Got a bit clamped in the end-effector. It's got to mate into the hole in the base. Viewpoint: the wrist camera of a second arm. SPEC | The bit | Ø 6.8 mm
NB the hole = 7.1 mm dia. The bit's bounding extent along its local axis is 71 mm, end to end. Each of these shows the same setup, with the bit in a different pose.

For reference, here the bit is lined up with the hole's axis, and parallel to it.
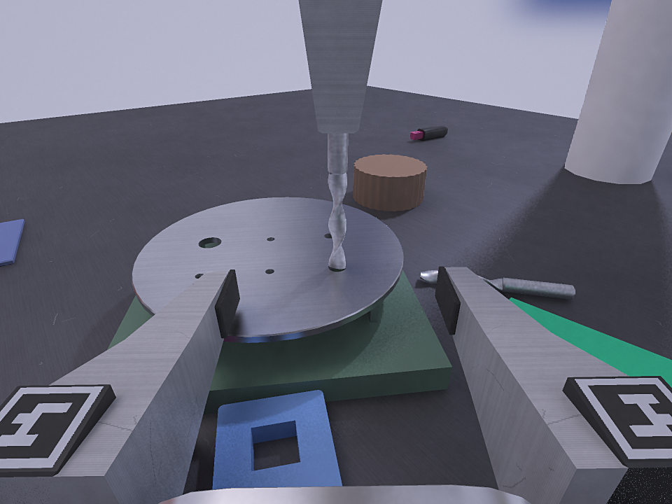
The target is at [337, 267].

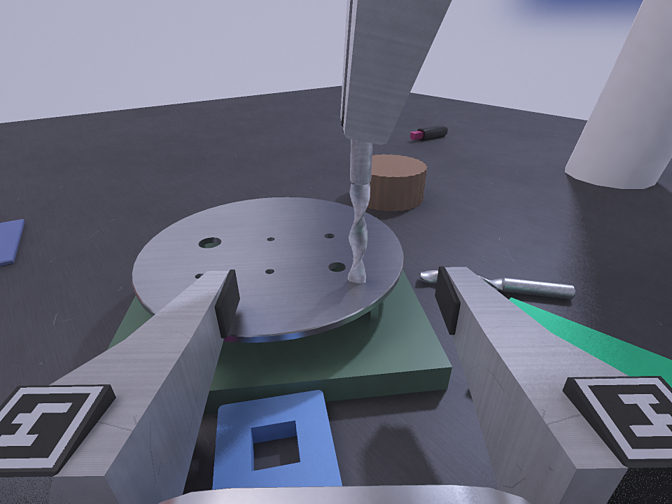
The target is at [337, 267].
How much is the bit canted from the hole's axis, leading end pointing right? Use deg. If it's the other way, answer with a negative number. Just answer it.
0

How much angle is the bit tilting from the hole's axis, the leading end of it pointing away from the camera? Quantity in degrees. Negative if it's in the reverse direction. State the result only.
0

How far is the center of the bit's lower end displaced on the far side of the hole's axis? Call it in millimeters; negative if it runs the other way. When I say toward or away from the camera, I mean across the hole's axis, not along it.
-9
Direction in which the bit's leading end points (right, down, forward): [0.00, 0.86, 0.51]

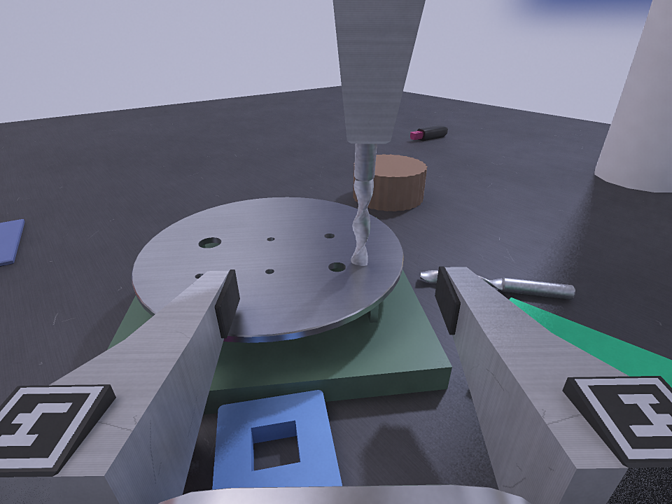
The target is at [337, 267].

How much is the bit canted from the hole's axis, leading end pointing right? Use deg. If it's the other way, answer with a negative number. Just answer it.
0

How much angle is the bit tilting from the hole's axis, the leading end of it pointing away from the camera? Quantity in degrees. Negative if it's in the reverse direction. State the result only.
10

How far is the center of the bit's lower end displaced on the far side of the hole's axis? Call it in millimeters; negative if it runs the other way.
3
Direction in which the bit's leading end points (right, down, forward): [0.00, 0.76, 0.65]

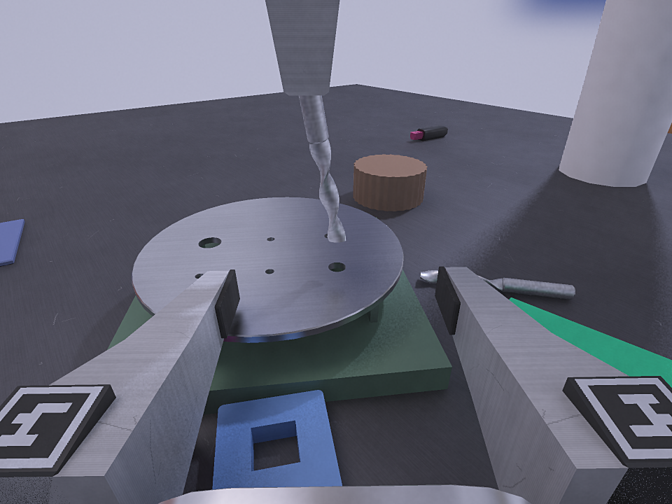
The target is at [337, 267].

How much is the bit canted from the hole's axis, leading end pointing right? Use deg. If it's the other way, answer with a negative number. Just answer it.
9

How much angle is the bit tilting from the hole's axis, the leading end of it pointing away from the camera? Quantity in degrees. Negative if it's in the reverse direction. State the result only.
5

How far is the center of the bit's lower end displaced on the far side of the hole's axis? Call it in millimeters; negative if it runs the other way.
-1
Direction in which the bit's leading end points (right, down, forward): [0.16, 0.81, 0.57]

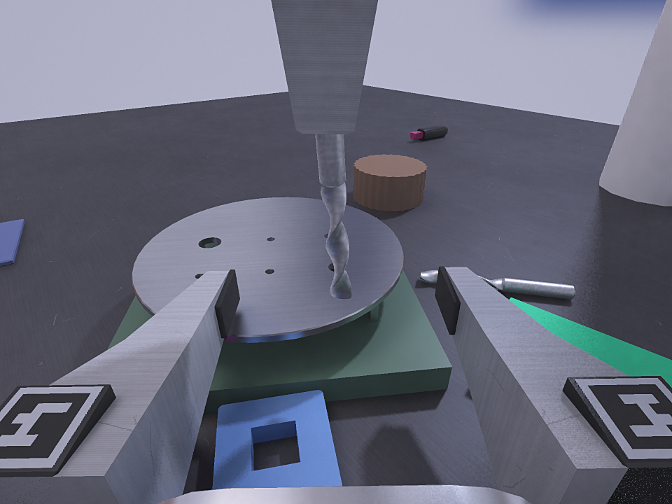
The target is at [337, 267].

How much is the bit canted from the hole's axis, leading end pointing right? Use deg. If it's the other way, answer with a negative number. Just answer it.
4

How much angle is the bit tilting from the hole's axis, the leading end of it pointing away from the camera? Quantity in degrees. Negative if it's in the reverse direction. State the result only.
5

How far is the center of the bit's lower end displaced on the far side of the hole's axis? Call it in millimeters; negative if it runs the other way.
-31
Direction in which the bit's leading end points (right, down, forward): [0.06, 0.82, 0.57]

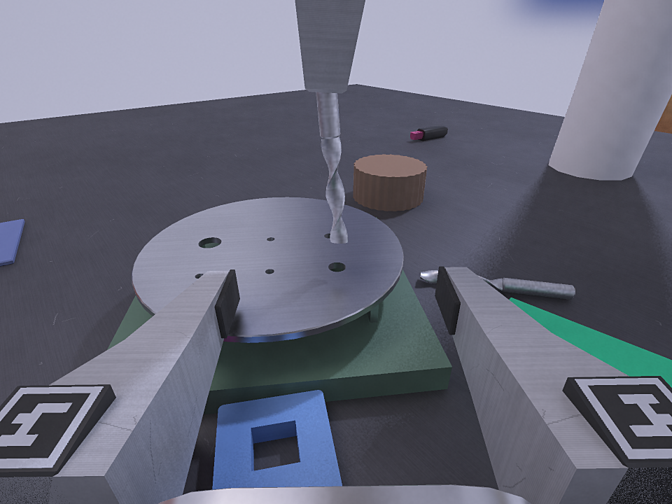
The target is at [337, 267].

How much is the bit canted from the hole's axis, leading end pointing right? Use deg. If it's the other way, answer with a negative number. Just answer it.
5

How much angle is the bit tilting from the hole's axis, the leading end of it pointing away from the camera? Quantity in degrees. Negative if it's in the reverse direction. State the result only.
-3

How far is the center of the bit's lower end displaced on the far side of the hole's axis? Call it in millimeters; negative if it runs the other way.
-1
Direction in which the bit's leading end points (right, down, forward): [0.08, 0.89, 0.45]

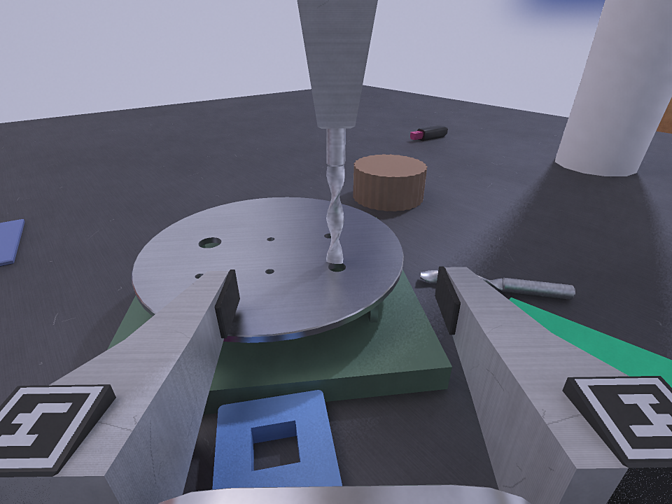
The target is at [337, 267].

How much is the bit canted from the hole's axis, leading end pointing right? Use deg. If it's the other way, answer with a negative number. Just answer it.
0

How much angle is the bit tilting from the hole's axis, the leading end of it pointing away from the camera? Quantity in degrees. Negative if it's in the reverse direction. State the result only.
-7

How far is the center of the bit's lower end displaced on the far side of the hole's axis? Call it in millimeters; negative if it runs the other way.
3
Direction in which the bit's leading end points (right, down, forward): [-0.01, 0.92, 0.39]
